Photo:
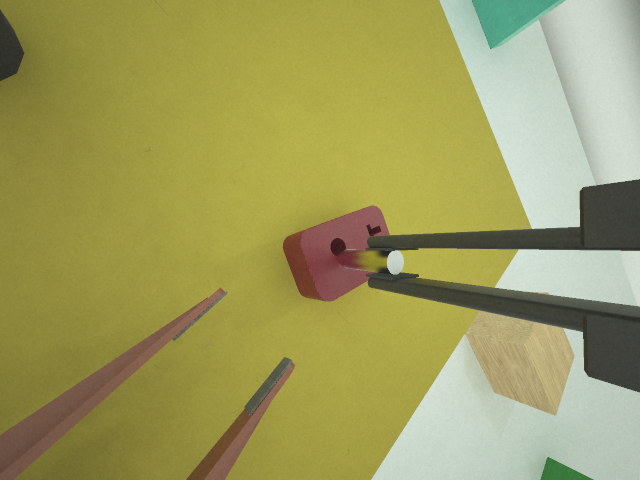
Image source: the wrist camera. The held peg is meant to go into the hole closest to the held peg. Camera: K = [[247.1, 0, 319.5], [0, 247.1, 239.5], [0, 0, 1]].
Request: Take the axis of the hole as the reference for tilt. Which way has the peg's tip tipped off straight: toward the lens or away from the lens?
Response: Toward the lens, by 2°.
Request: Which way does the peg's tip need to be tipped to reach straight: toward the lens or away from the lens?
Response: Away from the lens, by 2°.
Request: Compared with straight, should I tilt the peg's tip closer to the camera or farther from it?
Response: Farther from the camera.
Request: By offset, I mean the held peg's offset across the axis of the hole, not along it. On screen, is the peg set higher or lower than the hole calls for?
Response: lower
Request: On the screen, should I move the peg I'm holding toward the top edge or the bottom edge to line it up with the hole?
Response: top
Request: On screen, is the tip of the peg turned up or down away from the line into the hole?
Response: up
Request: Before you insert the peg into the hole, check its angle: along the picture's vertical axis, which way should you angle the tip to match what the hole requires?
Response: Down
